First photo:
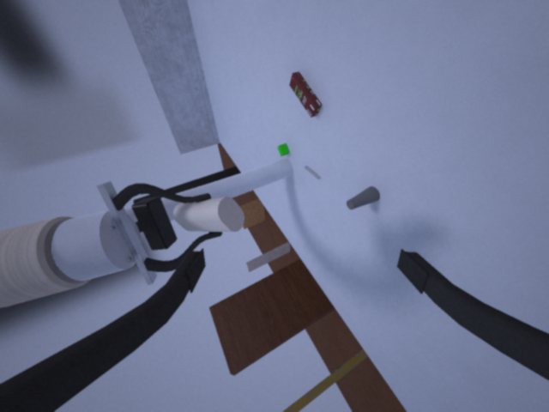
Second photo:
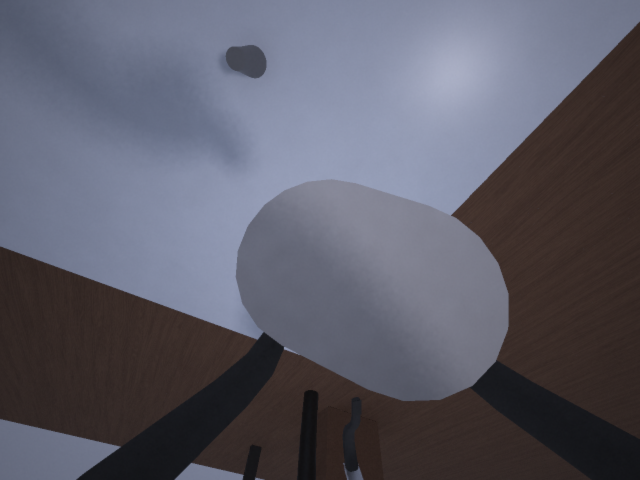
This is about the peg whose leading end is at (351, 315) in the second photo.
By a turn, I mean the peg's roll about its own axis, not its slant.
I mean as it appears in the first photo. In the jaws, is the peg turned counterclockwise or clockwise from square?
counterclockwise

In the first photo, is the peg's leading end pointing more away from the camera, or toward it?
toward

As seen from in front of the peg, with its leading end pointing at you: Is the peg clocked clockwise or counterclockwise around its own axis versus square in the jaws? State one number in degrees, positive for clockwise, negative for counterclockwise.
-24
